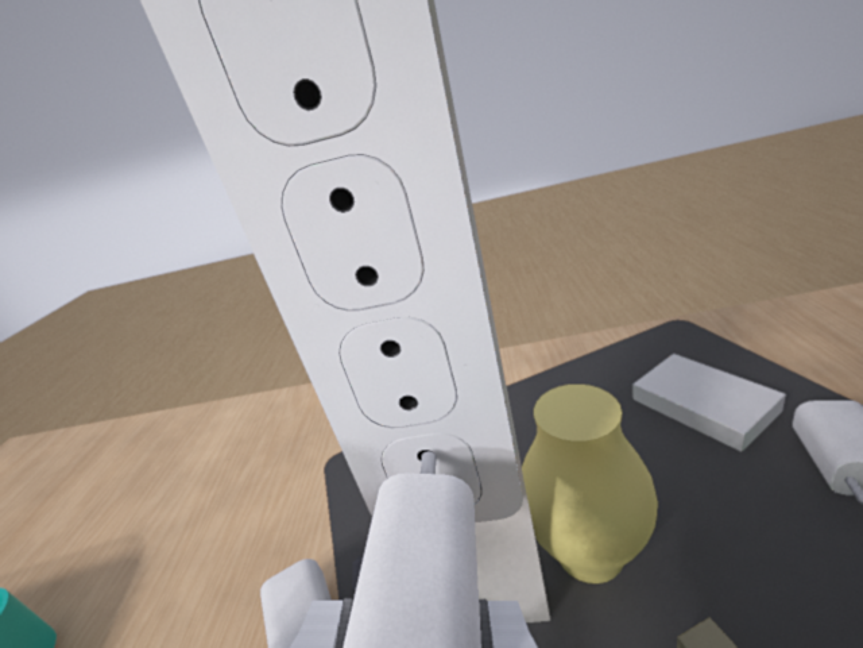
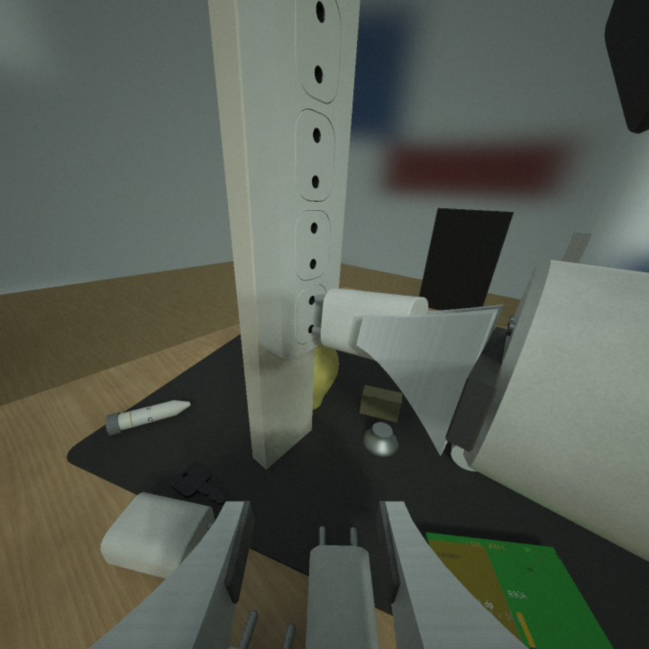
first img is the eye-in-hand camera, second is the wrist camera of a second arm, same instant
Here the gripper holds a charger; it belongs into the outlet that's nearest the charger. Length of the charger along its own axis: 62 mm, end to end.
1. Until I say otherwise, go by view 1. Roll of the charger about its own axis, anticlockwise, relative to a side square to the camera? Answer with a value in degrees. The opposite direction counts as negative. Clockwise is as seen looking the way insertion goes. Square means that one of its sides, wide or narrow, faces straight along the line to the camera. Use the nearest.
+4
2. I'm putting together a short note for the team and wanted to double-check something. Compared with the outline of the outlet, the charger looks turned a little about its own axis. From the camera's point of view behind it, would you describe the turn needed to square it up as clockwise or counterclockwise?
Counterclockwise
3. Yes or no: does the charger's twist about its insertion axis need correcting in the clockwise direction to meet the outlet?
No
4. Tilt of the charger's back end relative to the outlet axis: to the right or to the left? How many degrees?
left, 2°
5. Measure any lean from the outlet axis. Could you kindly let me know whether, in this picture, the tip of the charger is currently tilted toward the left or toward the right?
The tip is tilted toward the right.
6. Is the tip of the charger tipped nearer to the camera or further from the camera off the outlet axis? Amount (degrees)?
further, 7°
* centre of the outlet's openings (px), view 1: (432, 477)
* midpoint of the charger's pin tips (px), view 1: (429, 481)
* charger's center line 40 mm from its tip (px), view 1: (419, 603)
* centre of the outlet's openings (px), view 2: (311, 315)
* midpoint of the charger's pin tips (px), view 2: (315, 313)
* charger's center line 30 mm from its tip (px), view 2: (357, 321)
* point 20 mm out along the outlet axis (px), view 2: (337, 324)
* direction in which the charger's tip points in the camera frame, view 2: [-0.78, -0.18, 0.59]
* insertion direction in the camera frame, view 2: [-0.78, -0.31, 0.54]
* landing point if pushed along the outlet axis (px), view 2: (311, 312)
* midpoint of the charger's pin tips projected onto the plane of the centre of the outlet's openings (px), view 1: (429, 473)
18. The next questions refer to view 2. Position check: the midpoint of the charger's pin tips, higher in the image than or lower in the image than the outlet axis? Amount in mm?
higher, 1.4 mm
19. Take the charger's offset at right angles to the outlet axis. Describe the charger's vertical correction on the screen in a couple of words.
Move it down
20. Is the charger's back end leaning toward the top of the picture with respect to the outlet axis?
yes
